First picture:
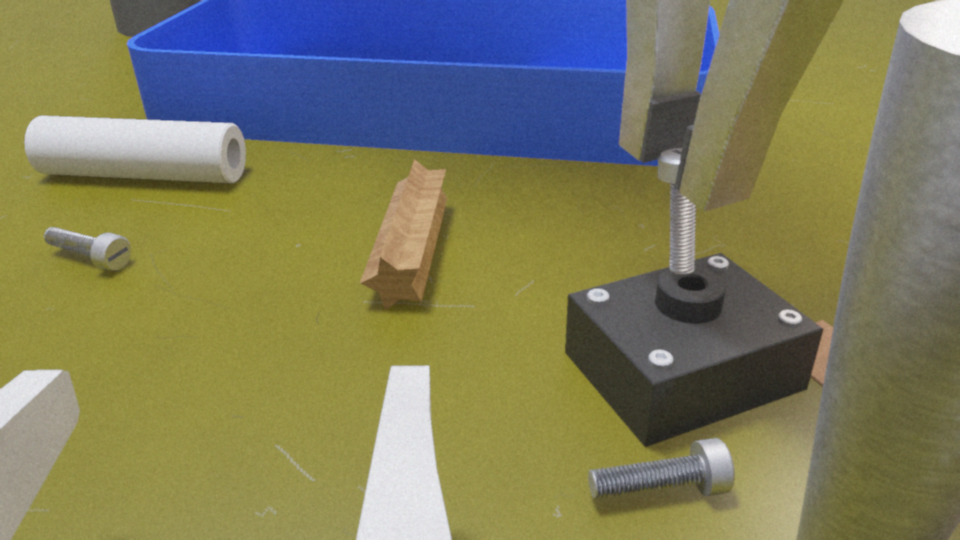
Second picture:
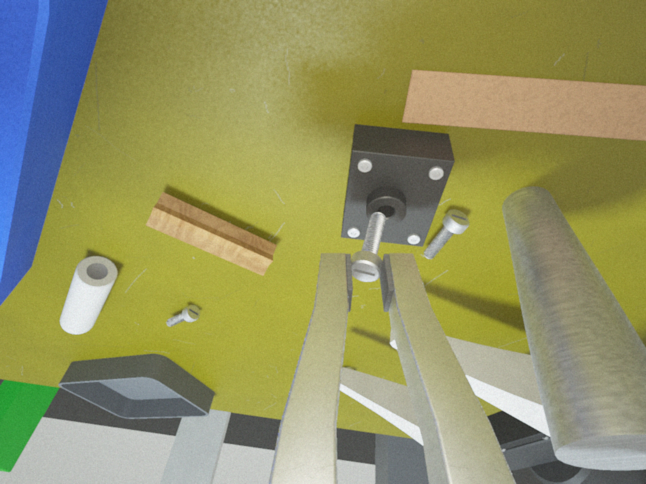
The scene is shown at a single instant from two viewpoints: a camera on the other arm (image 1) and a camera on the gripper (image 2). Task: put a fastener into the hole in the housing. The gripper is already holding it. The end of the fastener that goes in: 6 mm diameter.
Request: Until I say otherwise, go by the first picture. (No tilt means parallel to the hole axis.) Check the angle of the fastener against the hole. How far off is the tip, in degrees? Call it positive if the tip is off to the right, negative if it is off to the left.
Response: +7°
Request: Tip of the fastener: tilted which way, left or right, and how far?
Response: 7° to the right
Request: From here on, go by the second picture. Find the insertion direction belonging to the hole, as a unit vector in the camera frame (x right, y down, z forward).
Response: [0.10, -0.73, 0.68]
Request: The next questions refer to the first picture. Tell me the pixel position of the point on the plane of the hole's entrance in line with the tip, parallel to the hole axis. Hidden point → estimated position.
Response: (680, 277)
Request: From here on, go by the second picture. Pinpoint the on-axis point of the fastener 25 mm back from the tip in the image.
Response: (366, 263)
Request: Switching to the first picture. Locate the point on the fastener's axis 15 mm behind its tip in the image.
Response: (682, 211)
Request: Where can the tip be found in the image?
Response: (681, 269)
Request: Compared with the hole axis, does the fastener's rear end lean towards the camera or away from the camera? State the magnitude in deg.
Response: Away, 7°
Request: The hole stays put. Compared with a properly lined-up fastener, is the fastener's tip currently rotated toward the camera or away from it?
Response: The tip is rotated 7° toward the camera.
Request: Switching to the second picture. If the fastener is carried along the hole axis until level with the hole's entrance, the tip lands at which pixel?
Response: (378, 213)
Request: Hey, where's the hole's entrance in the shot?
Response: (386, 212)
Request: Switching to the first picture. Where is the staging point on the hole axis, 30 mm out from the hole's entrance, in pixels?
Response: (709, 169)
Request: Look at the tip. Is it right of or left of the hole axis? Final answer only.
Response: Left
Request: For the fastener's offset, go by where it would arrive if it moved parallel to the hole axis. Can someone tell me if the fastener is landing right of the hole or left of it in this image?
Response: It's landing left of it.
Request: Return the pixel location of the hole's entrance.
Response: (691, 282)
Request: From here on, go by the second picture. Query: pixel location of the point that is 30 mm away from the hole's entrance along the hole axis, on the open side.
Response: (386, 270)
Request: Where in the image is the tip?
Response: (378, 217)
